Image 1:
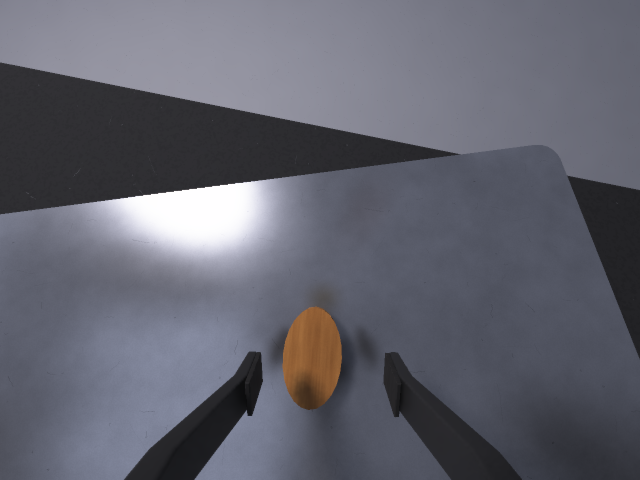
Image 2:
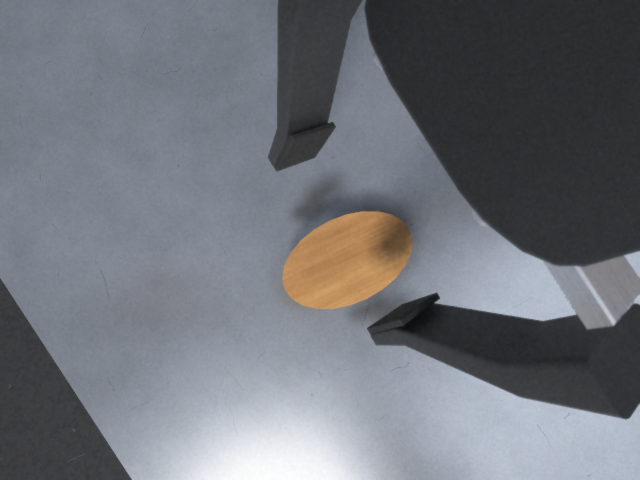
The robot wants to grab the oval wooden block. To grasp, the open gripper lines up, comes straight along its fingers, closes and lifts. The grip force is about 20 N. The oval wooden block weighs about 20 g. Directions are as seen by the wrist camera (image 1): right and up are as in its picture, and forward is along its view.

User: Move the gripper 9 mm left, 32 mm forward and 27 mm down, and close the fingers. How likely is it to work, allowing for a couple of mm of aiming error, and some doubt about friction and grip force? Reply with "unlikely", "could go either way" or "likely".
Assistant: could go either way
